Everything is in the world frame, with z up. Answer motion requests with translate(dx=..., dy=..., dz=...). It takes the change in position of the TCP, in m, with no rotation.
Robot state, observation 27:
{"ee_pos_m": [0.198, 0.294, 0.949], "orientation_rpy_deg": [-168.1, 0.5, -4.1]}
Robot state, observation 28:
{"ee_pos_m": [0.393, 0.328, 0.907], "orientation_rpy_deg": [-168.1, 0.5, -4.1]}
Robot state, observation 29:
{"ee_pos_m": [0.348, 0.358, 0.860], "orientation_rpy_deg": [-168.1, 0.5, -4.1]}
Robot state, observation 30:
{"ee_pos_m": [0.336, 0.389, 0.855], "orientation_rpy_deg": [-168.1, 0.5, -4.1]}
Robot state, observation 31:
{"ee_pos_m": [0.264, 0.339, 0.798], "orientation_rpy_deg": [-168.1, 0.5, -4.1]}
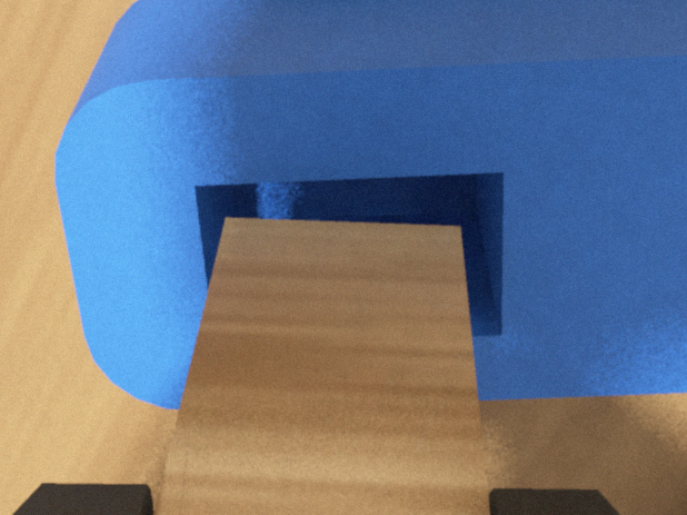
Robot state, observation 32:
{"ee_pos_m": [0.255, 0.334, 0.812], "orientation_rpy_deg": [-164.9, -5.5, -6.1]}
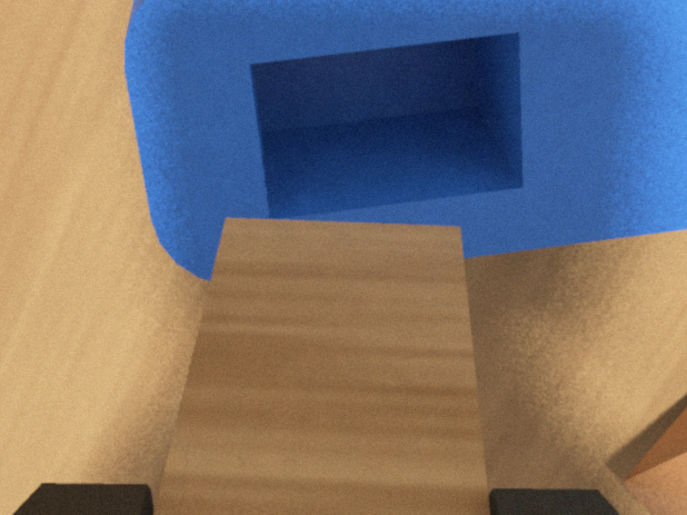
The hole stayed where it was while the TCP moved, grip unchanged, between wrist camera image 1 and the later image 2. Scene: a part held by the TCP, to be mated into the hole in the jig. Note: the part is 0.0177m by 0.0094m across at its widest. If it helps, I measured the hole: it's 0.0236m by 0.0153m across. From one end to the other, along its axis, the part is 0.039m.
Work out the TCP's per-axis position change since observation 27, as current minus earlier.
[0.057, 0.040, -0.137]
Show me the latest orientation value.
[-164.9, -5.5, -6.1]
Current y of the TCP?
0.334 m
